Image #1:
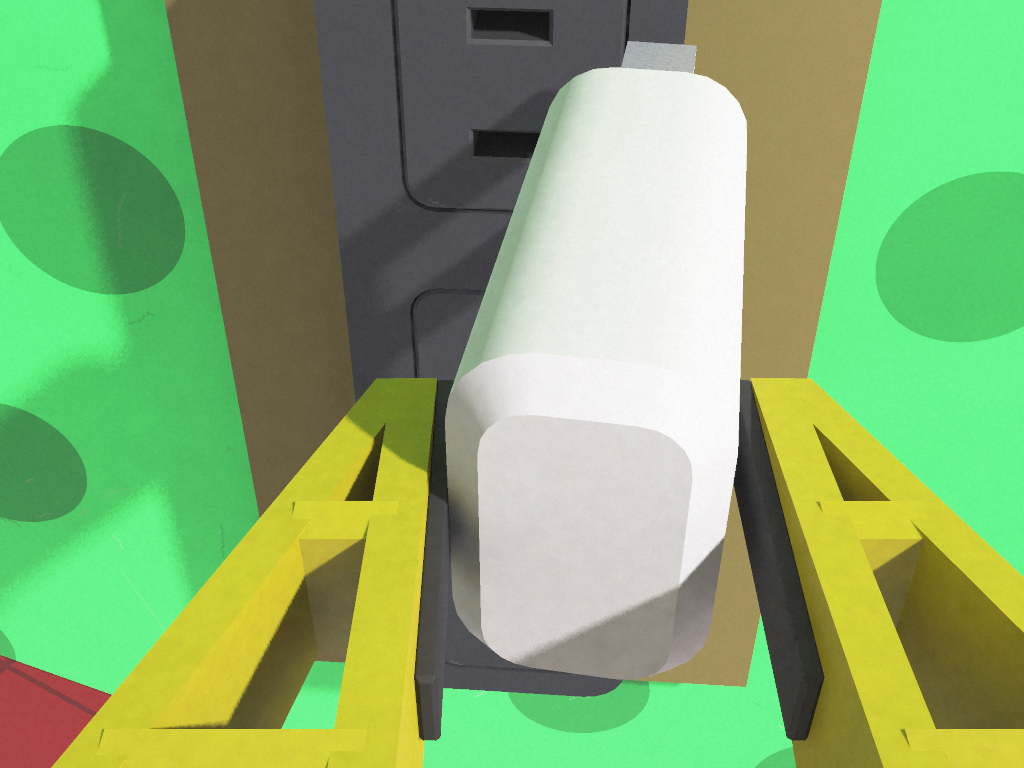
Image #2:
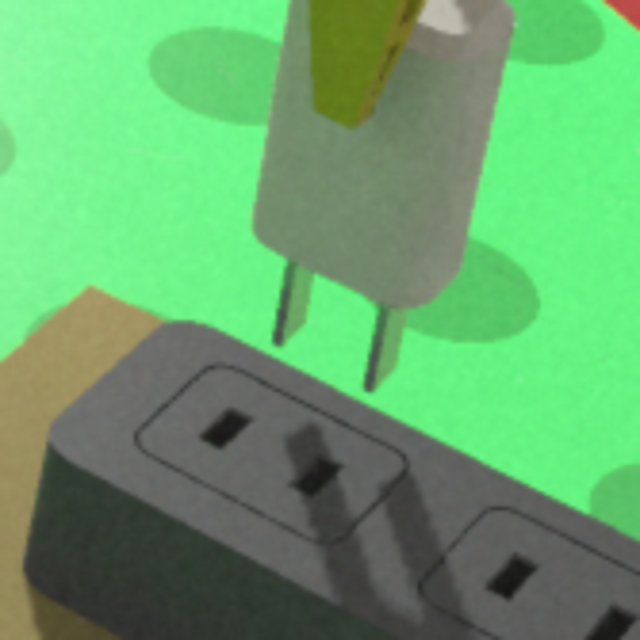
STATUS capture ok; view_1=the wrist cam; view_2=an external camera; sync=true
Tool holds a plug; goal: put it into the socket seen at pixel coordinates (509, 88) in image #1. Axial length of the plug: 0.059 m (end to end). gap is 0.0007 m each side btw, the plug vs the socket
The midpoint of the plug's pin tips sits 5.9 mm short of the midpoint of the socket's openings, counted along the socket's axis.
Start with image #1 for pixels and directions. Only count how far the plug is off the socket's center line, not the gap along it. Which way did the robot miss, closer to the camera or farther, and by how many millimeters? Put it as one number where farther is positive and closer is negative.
-1 mm

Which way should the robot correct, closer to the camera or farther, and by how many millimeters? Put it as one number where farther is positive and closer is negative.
+1 mm

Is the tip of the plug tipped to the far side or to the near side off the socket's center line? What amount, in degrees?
0 degrees
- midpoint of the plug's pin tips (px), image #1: [656, 114]
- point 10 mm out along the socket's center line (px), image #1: [501, 133]
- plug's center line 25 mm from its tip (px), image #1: [633, 247]
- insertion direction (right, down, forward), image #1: [0.07, -0.61, 0.79]
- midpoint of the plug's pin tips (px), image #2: [332, 358]
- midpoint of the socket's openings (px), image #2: [271, 451]
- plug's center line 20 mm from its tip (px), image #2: [356, 237]
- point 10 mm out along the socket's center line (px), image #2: [287, 388]
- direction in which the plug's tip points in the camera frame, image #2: [-0.02, 0.81, 0.58]
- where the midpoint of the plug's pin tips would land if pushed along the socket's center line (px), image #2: [323, 395]
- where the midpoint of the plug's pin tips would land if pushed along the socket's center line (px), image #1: [655, 88]

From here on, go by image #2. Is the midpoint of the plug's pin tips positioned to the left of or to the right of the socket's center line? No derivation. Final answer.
right

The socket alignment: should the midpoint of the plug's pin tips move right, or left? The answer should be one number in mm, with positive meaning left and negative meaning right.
4
